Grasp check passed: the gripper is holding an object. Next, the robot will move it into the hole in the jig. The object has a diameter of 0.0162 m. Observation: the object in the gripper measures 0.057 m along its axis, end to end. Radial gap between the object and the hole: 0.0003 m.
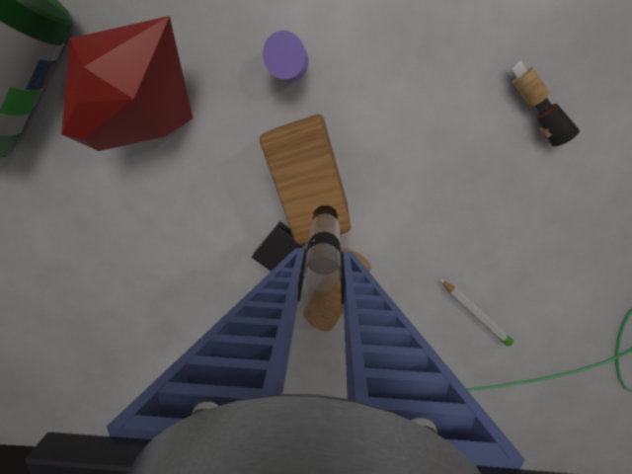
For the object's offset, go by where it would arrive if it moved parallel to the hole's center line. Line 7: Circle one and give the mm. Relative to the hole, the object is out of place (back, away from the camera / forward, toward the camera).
Forward, toward the camera, 3.5 mm
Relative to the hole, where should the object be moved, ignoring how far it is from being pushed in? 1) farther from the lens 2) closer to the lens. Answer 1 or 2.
1
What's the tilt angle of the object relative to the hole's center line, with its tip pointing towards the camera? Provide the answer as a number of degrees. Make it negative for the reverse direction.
0
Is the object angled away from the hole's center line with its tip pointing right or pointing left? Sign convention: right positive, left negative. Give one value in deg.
0
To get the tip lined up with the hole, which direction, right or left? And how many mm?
left, 0.4 mm
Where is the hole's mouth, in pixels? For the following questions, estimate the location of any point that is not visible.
(325, 217)
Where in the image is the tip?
(325, 226)
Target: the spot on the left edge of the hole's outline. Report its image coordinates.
(312, 216)
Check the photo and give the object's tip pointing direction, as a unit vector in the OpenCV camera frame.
[0.05, -0.38, 0.92]
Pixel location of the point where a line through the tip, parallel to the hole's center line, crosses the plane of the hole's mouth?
(326, 212)
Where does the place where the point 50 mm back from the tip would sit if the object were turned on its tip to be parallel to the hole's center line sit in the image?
(322, 267)
